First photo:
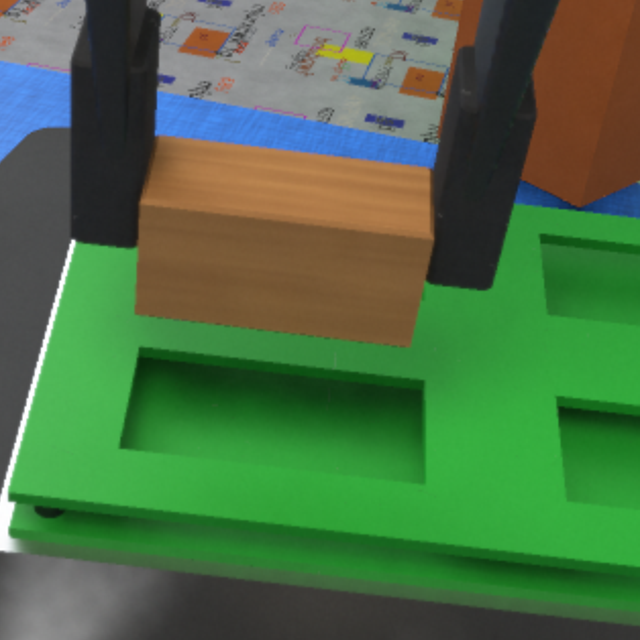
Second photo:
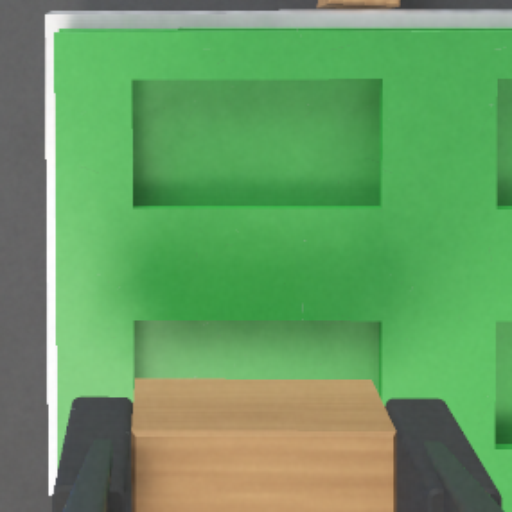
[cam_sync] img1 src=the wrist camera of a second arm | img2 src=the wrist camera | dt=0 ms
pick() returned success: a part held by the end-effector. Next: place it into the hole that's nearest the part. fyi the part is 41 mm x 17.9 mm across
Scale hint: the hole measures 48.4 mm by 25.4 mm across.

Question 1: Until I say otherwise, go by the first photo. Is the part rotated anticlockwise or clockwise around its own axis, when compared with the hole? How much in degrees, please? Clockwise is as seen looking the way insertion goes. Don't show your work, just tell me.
0°
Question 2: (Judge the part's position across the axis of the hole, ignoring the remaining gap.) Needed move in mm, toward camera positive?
2 mm
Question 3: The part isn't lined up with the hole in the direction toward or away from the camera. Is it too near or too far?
Too far
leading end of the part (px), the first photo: (275, 297)
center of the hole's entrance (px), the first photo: (277, 413)
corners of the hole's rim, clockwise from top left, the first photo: (139, 346), (425, 380), (426, 484), (118, 448)
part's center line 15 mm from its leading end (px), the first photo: (287, 214)
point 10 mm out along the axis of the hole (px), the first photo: (284, 365)
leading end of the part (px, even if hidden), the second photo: (252, 428)
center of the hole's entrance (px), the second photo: (257, 384)
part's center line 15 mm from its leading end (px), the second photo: (260, 472)
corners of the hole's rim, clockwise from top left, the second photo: (133, 320), (381, 320), (381, 448), (134, 447)
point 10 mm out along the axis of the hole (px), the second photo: (261, 407)
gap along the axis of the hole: 22 mm
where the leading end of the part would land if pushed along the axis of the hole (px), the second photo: (243, 375)
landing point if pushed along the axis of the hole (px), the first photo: (262, 404)
